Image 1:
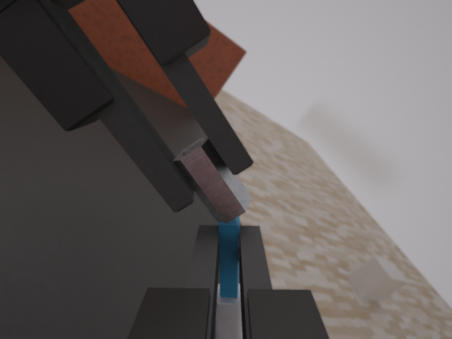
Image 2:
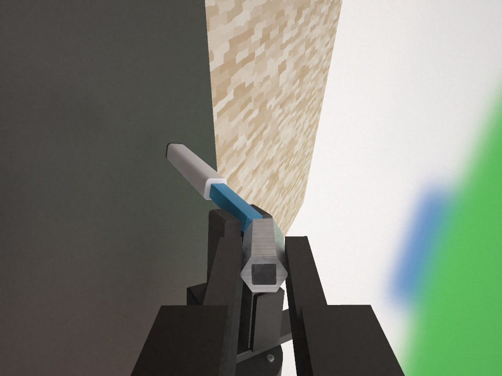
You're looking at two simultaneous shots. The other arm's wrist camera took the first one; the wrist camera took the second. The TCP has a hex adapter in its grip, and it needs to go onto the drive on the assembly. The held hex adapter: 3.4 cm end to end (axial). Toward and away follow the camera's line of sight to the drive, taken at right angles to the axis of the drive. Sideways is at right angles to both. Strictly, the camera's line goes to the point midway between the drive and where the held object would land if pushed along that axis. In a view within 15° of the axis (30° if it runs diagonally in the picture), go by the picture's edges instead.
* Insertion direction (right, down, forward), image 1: [0.01, 0.92, 0.40]
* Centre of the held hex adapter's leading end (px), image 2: (263, 233)
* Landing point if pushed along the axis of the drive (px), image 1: (233, 218)
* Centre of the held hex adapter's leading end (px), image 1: (234, 209)
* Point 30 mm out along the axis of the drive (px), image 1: (229, 157)

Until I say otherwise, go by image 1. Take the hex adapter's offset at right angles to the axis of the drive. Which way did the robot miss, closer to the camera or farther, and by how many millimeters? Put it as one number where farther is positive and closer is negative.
-2.1 mm

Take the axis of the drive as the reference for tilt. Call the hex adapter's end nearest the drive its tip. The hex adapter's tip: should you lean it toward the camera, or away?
away
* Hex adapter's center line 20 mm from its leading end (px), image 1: (210, 175)

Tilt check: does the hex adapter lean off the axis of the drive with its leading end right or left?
Right

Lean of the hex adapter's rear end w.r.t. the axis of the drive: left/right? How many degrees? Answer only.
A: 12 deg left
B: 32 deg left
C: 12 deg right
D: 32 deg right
B
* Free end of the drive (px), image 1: (229, 216)
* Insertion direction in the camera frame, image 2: [-0.50, -0.37, 0.78]
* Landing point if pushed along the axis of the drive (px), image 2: (258, 228)
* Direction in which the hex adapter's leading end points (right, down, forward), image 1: [0.53, 0.79, 0.30]
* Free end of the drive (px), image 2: (254, 225)
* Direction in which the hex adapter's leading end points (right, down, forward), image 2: [0.03, -0.34, 0.94]

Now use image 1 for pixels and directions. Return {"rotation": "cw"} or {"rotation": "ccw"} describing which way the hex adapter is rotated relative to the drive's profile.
{"rotation": "ccw"}

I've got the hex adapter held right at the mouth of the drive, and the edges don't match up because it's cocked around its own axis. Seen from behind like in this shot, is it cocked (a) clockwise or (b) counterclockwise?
b
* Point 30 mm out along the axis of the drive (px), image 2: (289, 258)
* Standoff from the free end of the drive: 5.2 mm
